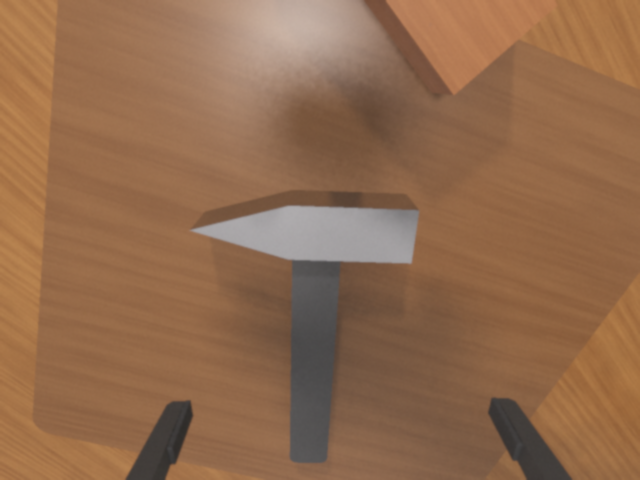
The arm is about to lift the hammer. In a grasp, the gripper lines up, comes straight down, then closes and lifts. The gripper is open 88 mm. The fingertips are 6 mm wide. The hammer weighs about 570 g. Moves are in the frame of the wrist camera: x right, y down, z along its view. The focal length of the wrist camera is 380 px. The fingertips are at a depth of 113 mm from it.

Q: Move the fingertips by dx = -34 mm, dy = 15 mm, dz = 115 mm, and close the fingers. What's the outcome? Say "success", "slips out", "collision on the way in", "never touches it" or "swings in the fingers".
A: swings in the fingers

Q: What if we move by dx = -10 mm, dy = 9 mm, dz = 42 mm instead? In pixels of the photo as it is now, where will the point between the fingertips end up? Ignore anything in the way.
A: (312, 383)

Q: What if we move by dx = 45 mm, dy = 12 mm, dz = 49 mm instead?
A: (439, 384)
